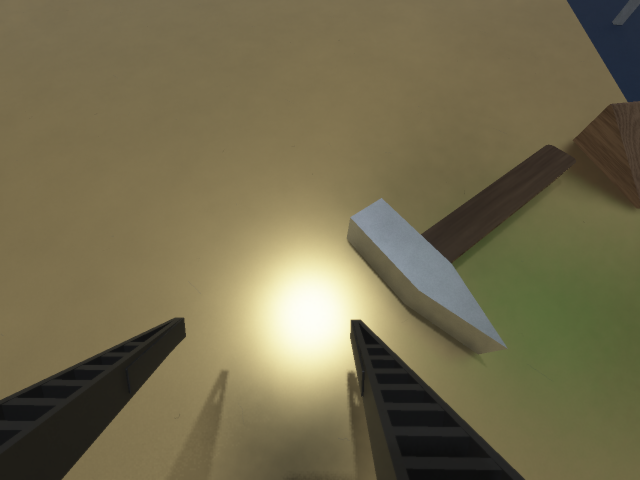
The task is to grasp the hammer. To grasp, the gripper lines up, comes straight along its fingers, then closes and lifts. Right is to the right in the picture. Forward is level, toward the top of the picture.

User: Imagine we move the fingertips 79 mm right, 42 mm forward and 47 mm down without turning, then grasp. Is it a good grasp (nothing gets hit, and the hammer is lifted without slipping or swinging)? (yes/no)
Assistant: yes

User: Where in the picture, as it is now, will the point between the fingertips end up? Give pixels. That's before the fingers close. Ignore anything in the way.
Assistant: (416, 271)

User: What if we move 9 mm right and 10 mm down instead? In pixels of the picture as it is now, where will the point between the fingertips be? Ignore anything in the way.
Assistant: (293, 332)

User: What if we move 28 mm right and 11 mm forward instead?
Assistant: (340, 298)

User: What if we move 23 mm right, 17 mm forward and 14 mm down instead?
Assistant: (328, 294)
